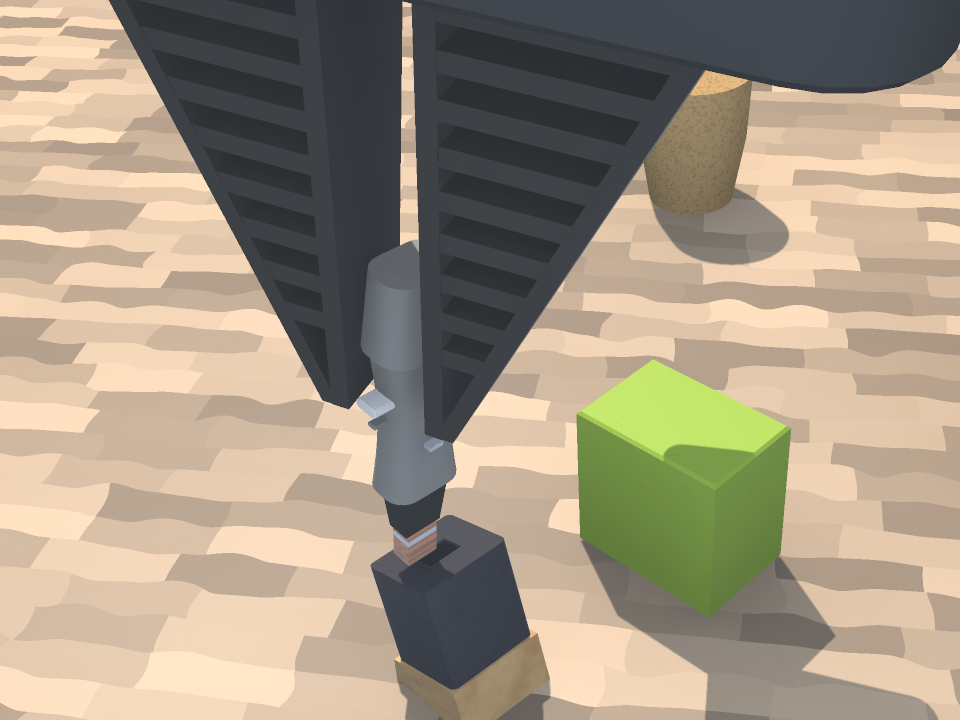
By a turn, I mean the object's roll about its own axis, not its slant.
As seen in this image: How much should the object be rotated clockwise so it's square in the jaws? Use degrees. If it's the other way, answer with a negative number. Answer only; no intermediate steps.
-24

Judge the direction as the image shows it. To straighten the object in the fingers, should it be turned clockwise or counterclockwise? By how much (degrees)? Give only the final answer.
Counterclockwise, 24°

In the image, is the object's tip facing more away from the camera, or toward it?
Away

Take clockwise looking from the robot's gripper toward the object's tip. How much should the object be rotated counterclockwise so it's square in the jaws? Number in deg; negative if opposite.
24

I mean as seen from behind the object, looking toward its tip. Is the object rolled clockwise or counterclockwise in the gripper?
Clockwise
